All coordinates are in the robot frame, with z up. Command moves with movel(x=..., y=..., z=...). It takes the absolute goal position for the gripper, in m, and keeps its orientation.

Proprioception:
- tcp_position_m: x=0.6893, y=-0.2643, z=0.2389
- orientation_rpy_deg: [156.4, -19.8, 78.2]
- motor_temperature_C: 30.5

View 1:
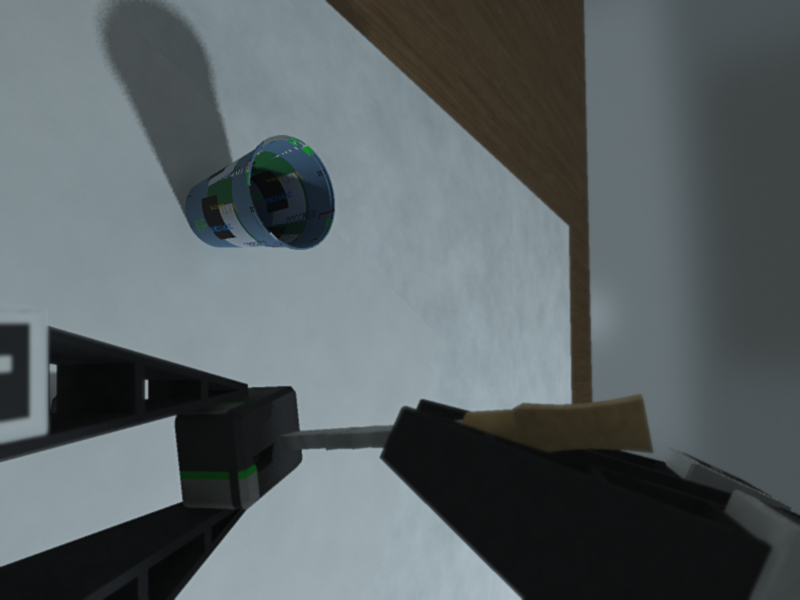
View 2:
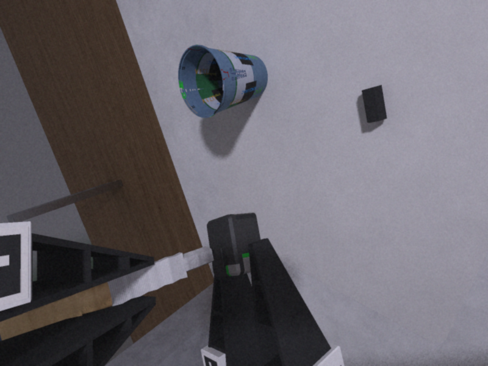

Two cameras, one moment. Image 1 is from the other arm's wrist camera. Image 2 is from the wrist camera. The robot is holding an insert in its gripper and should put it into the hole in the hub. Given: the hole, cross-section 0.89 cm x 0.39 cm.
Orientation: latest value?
[156.4, -19.8, 78.2]
